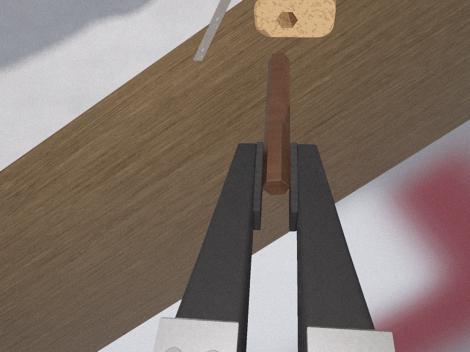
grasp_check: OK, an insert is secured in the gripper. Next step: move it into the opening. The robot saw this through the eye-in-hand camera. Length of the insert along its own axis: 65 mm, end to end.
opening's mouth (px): (286,20)
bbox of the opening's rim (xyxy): [276, 12, 297, 27]
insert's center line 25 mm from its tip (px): (277,101)
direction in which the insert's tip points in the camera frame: [0.08, -0.77, 0.63]
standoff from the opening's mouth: 22 mm
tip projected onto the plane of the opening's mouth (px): (283,23)
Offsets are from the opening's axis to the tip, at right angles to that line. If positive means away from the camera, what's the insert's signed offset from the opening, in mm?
+2 mm
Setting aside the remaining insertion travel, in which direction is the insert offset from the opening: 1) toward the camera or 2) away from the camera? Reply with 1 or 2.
2
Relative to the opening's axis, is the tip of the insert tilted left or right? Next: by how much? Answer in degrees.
3 deg left
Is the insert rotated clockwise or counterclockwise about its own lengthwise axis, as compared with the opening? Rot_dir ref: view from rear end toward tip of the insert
counterclockwise
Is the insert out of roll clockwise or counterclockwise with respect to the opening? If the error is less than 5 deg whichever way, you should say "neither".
counterclockwise
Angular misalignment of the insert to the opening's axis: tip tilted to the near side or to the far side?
far side
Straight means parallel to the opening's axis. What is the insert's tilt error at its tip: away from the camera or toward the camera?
The tip is off by 9° away from the camera.
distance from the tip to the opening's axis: 2 mm
